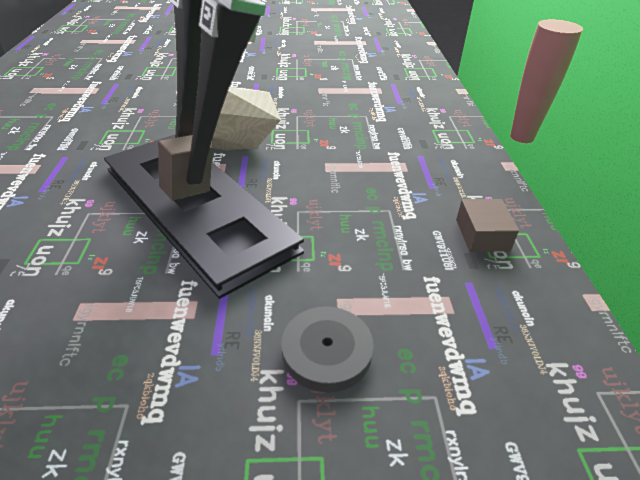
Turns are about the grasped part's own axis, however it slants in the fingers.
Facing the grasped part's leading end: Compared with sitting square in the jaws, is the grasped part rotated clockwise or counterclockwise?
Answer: Clockwise
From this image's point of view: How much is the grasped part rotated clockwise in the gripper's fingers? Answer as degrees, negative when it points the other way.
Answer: -7
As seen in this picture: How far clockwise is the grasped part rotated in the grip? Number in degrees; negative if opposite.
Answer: -7
